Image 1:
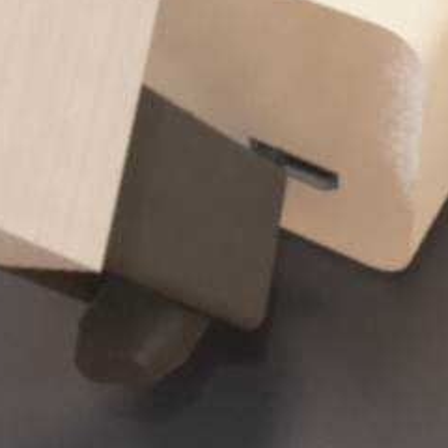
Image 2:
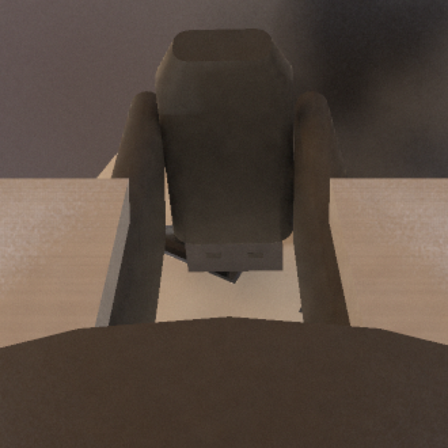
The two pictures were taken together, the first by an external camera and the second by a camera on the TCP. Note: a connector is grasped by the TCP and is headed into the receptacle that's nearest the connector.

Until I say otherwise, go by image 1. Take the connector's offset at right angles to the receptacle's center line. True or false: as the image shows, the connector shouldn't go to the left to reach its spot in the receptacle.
True
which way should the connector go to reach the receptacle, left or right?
right
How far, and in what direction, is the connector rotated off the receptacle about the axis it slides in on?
24.3 degrees counterclockwise
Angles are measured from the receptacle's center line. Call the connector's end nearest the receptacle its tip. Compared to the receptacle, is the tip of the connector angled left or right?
Left.
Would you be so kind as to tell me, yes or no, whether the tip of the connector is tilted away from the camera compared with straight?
Yes
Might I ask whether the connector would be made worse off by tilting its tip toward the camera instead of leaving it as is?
No
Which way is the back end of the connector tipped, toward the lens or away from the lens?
Toward the lens
